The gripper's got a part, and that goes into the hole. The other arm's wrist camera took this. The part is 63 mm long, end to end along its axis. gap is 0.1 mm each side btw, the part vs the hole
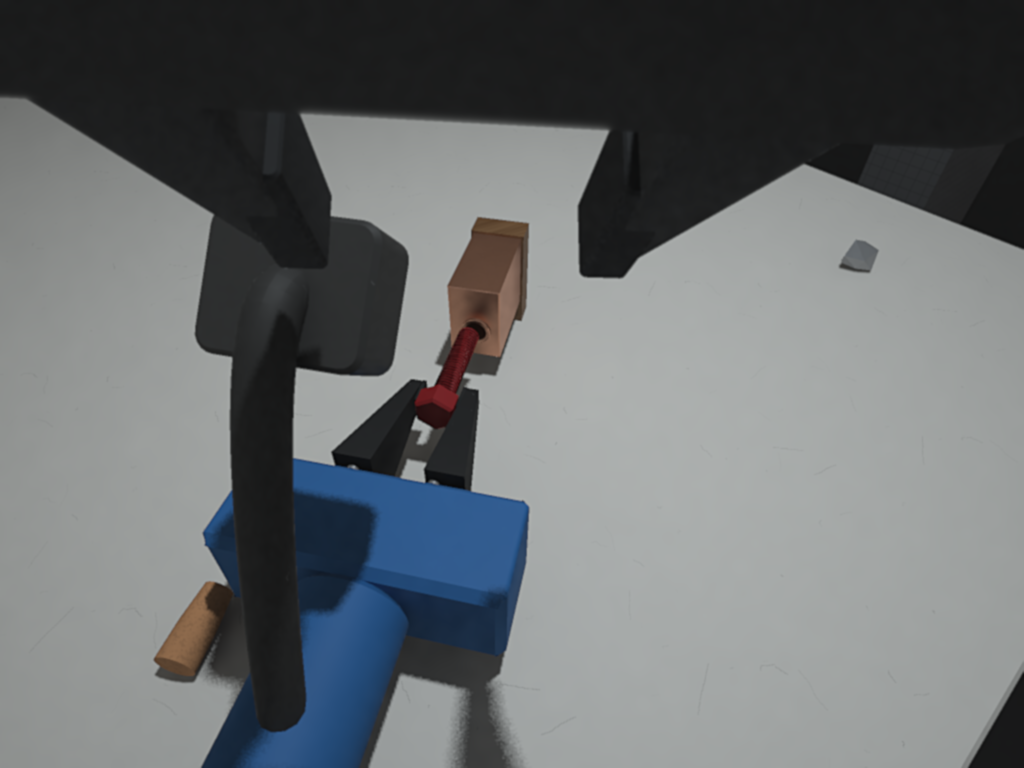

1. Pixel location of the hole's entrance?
(475, 331)
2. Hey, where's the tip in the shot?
(468, 335)
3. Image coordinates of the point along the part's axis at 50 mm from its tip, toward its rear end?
(441, 397)
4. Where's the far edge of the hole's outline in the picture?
(472, 339)
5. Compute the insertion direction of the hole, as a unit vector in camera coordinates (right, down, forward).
[0.21, -0.68, 0.70]
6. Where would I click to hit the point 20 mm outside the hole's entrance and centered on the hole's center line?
(466, 355)
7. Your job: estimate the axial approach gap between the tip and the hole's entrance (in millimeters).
4.3 mm
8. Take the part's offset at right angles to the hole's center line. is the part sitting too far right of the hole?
no
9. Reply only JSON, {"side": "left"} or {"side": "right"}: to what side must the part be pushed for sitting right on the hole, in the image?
{"side": "right"}
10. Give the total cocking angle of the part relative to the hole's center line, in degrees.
1 deg
